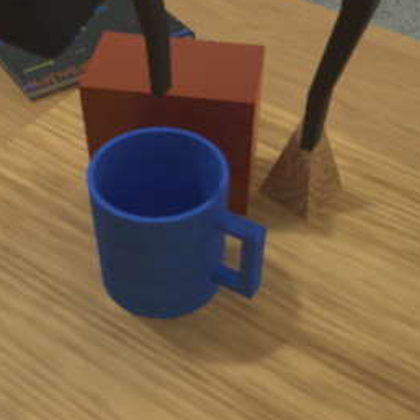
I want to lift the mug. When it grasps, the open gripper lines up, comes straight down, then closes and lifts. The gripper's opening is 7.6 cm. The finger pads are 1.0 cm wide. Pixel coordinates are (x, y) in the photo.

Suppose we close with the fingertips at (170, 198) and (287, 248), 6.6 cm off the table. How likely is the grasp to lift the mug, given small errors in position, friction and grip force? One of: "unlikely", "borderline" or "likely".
likely
